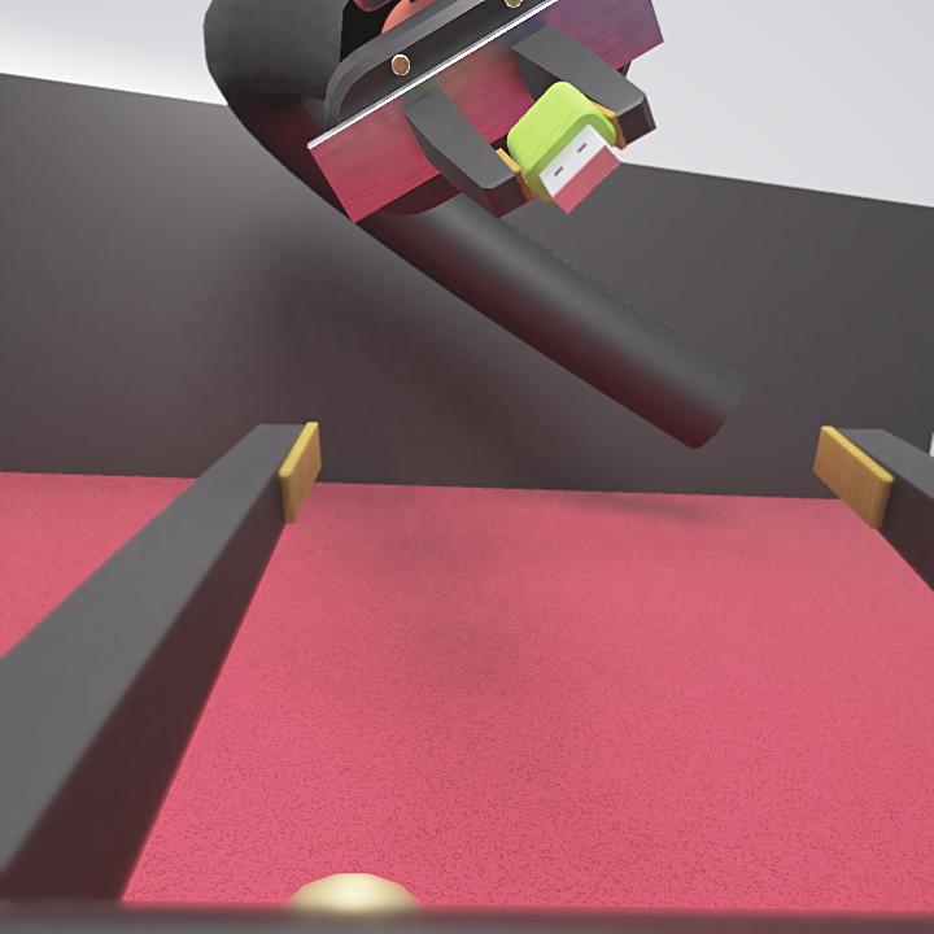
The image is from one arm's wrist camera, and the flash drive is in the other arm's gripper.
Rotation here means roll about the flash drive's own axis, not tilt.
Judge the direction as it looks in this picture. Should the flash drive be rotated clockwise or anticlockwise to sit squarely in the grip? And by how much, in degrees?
19° clockwise
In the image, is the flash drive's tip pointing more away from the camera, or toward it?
Toward
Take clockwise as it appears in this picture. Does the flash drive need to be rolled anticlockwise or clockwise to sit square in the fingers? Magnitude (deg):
19° clockwise
